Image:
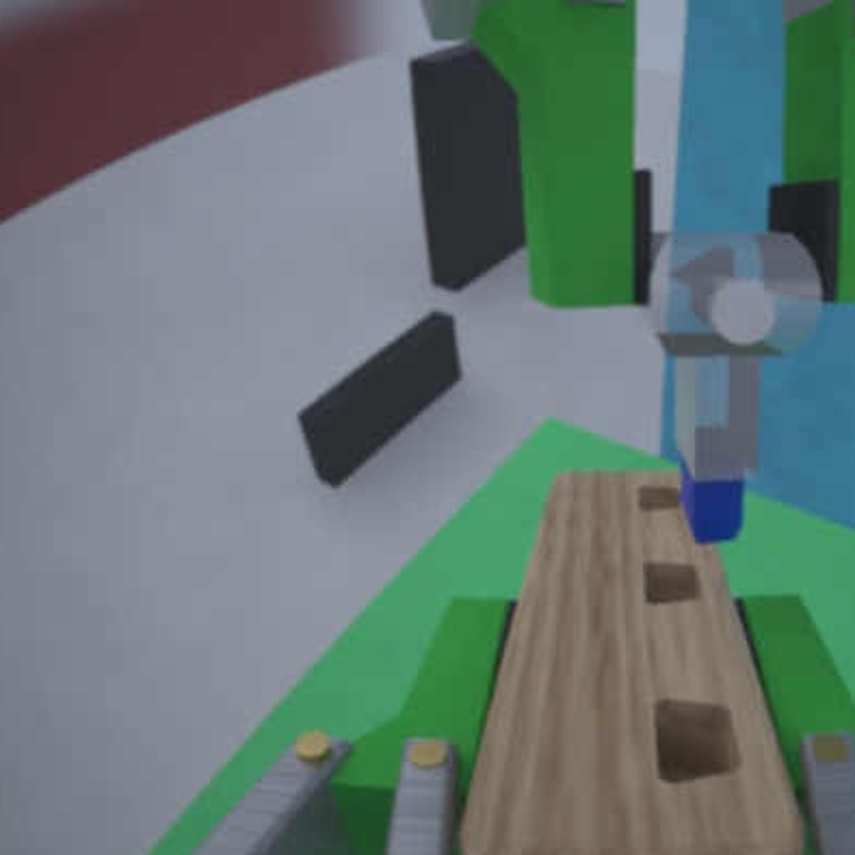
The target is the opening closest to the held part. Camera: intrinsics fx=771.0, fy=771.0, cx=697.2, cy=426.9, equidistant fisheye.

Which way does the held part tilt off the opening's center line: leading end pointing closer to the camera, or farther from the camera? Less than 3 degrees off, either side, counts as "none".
none
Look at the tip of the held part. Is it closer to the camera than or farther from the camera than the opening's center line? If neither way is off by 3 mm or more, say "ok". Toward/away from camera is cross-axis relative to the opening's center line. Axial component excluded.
Closer
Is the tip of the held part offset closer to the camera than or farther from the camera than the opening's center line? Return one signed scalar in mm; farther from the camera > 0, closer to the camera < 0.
-4.2
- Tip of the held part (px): [710, 528]
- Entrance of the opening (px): [672, 581]
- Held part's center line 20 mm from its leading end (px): [713, 396]
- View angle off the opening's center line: 65 degrees
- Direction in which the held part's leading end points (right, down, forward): [-0.01, 0.97, 0.25]
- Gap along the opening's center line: 10.8 mm
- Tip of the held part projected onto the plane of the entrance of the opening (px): [708, 594]
